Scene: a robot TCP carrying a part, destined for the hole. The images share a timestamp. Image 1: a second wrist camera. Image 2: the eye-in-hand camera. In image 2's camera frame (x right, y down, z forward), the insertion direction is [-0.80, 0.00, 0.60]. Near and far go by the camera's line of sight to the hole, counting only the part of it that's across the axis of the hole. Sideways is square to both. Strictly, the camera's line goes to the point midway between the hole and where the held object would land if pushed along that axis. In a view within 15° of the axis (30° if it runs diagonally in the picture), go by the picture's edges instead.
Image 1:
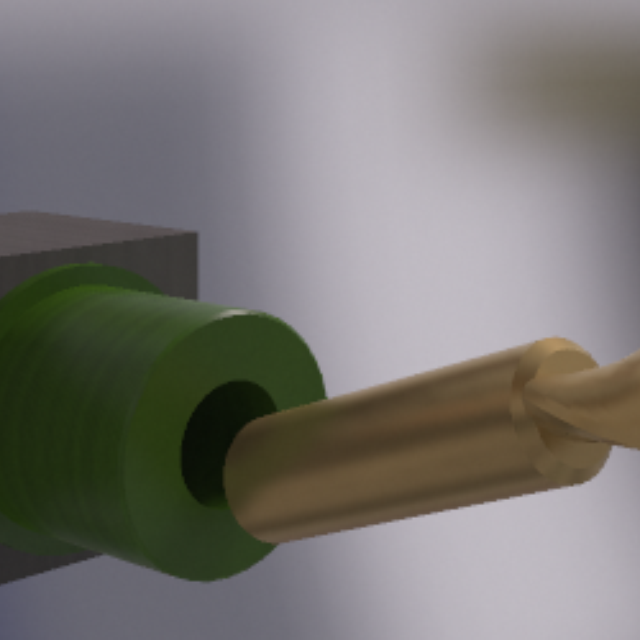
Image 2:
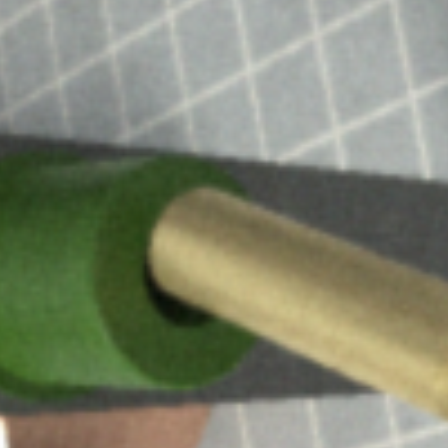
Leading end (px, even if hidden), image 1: (269, 480)
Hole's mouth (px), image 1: (232, 444)
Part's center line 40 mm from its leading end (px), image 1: (585, 405)
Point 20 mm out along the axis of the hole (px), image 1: (390, 482)
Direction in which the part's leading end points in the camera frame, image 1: [-0.71, 0.31, 0.63]
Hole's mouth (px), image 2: (188, 272)
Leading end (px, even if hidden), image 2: (188, 239)
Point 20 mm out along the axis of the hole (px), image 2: (328, 268)
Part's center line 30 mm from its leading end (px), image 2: (410, 335)
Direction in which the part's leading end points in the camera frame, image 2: [-0.79, -0.31, 0.53]
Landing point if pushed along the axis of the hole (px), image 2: (171, 239)
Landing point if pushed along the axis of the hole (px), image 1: (250, 475)
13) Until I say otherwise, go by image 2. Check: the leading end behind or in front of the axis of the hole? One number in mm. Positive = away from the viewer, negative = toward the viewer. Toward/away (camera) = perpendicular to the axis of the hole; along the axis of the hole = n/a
-2
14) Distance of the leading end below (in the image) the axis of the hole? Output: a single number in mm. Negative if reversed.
-3
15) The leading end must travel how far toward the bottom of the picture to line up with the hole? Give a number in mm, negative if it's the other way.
3
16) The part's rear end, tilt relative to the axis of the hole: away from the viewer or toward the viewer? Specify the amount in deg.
Away, 2 deg
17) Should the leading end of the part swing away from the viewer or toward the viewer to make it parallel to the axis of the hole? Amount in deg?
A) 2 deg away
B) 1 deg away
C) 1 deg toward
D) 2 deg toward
A
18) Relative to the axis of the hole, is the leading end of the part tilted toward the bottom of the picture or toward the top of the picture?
Up
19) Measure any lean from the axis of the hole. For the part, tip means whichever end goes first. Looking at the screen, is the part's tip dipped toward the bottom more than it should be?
No
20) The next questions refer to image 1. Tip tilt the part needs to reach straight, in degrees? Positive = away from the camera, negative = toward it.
-10°
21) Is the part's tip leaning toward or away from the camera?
It's leaning away from the camera.
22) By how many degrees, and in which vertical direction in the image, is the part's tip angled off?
16° down
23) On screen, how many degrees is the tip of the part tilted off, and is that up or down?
16°, down
